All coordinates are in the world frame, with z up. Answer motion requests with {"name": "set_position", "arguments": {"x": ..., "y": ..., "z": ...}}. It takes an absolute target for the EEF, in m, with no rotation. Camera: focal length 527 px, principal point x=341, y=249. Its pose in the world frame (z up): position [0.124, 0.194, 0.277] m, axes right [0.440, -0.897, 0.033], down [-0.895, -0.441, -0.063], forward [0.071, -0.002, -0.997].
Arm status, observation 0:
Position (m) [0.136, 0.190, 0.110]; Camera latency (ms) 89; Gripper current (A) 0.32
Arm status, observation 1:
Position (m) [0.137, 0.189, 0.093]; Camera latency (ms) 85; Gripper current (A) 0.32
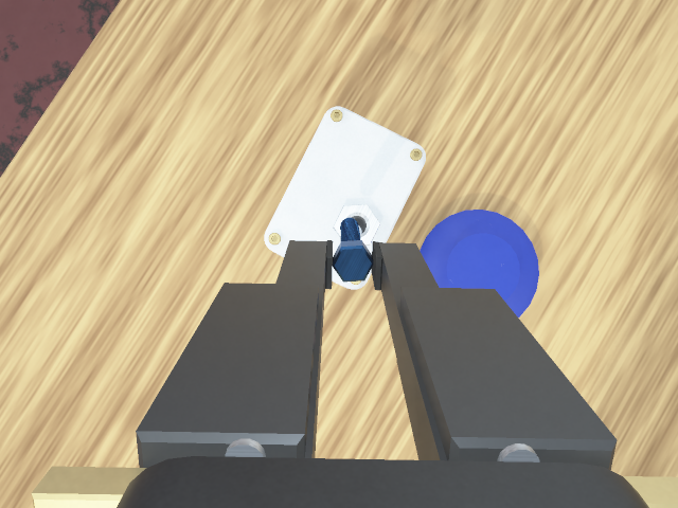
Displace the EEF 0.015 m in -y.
{"name": "set_position", "arguments": {"x": 0.137, "y": 0.174, "z": 0.093}}
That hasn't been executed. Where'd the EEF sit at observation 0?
[0.136, 0.190, 0.110]
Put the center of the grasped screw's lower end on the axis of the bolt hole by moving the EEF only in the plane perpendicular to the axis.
{"name": "set_position", "arguments": {"x": 0.140, "y": 0.186, "z": 0.093}}
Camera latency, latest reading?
85 ms
